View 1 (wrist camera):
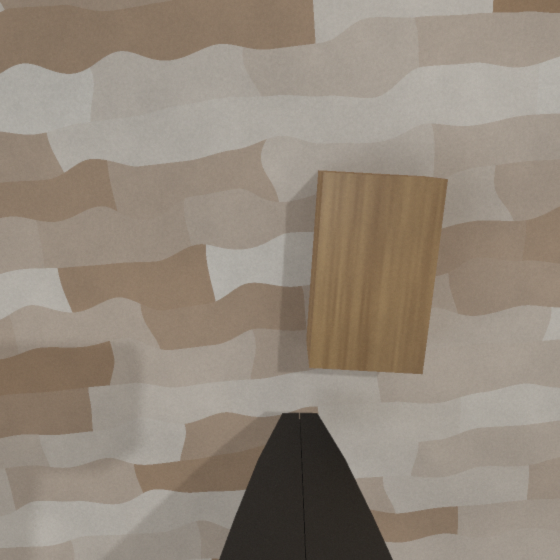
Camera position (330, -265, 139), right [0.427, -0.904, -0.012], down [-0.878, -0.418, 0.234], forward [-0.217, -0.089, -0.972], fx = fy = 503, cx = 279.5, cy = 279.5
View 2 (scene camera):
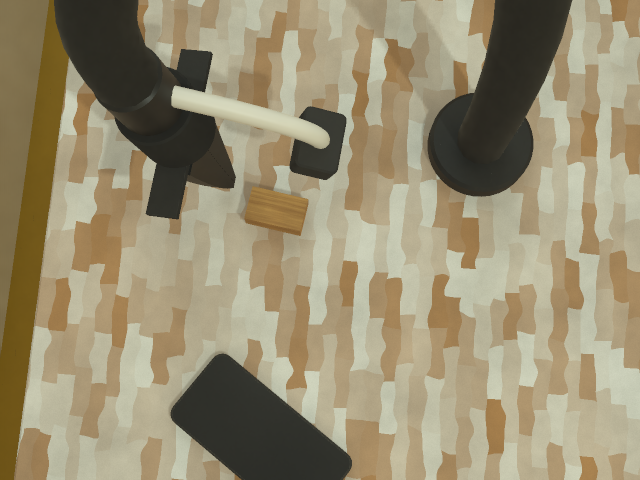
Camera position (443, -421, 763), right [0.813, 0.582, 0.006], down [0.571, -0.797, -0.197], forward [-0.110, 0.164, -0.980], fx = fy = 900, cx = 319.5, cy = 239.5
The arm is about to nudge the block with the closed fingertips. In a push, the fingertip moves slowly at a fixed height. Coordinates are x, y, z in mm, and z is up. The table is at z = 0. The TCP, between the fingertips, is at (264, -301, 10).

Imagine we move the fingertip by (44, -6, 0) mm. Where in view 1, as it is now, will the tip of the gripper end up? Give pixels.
(392, 303)

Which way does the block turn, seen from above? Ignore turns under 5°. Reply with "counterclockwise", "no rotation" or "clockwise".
counterclockwise
